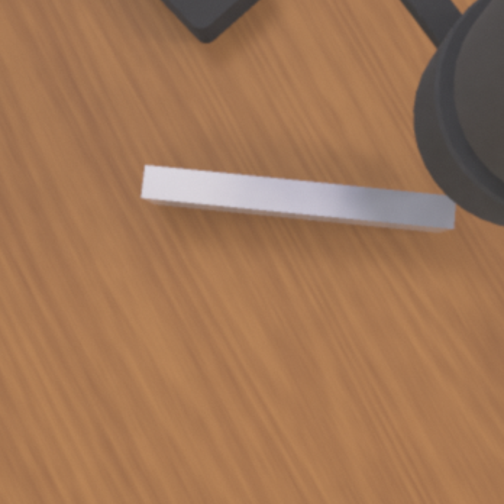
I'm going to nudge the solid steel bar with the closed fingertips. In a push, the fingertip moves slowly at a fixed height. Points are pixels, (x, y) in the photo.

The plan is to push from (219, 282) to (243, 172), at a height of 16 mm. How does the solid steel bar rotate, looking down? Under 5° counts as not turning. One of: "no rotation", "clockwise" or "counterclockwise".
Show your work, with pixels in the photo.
In the photo, it goes mostly up.
The center of mass is at (298, 200).
The push's line passes left of the center of mass.
Pushing up, left of the center of mass, turns it clockwise.
Answer: clockwise
